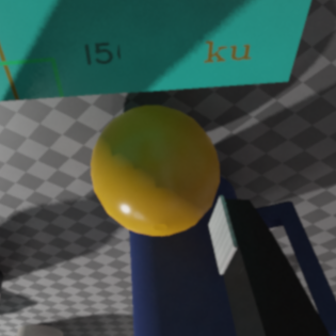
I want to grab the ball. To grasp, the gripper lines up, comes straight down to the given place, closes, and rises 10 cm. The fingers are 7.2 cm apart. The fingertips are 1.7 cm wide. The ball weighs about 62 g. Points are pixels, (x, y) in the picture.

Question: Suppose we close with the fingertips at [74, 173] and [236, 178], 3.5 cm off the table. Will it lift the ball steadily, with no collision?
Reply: Yes.
